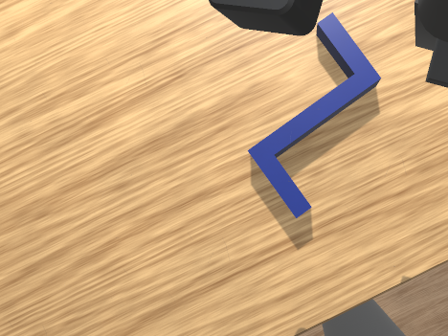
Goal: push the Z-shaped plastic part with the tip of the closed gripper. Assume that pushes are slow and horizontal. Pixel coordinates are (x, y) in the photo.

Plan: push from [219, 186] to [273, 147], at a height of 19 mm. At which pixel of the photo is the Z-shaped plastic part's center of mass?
[314, 117]

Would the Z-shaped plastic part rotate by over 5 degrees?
No.
